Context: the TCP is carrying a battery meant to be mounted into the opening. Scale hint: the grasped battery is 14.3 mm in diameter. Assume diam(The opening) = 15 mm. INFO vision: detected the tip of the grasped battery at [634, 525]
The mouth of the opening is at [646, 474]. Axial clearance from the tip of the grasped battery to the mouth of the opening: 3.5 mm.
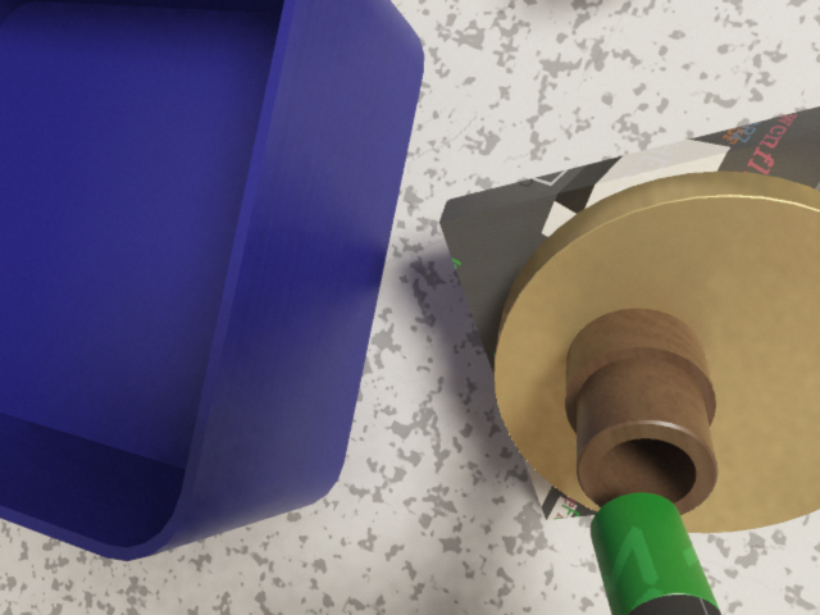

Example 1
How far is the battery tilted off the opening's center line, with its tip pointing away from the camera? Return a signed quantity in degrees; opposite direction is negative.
1
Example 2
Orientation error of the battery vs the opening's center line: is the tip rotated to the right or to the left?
left
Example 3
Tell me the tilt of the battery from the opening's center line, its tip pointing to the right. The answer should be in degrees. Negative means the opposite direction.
-11
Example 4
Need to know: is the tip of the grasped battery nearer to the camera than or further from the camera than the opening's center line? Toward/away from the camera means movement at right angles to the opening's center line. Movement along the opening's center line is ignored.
further
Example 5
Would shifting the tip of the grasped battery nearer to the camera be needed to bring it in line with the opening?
yes
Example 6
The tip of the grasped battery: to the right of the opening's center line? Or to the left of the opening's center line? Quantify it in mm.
left, 2.4 mm
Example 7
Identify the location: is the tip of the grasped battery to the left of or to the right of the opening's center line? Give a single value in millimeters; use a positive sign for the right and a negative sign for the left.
-2.4
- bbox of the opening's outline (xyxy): [597, 438, 696, 508]
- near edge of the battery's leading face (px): [631, 491]
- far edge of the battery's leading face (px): [637, 557]
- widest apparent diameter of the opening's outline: 99 px
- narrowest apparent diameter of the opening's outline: 70 px
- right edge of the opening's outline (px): [696, 473]
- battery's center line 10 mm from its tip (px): [651, 575]
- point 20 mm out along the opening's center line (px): [656, 579]
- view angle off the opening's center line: 44°
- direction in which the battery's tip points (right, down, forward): [0.00, -0.48, 0.88]
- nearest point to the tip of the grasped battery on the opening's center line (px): [647, 491]
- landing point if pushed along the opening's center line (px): [633, 508]
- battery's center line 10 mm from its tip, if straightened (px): [638, 577]
